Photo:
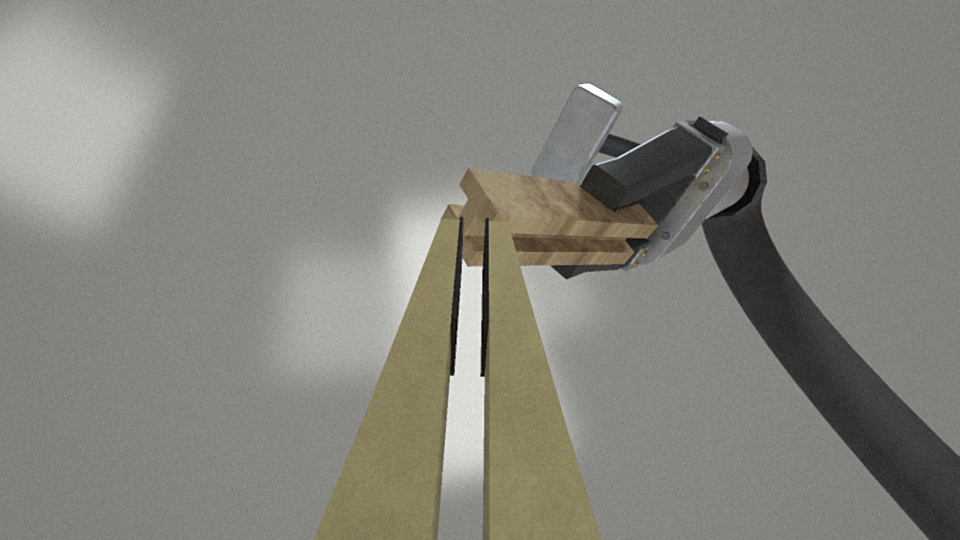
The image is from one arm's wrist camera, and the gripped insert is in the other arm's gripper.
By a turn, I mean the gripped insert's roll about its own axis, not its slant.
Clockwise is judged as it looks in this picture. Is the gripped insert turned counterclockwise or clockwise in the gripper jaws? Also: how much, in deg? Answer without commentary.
Clockwise, 6°
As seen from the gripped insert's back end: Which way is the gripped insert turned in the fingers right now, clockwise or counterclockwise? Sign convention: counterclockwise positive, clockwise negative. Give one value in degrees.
6
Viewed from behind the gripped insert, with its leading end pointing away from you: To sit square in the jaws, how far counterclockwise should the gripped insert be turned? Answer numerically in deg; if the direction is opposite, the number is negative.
-6
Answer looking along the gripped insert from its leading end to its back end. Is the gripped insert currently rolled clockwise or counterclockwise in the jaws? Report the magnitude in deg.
Clockwise, 6°
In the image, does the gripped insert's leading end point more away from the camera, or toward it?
Toward
